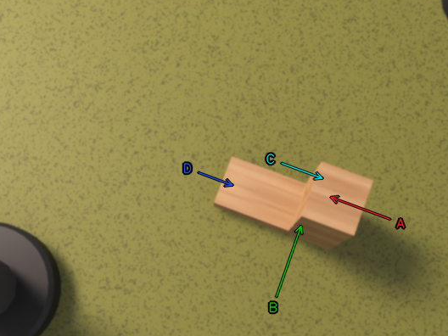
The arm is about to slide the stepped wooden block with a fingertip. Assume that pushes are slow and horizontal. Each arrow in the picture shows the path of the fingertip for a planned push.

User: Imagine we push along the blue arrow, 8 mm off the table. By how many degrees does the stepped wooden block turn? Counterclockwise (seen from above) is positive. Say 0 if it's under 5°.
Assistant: 0
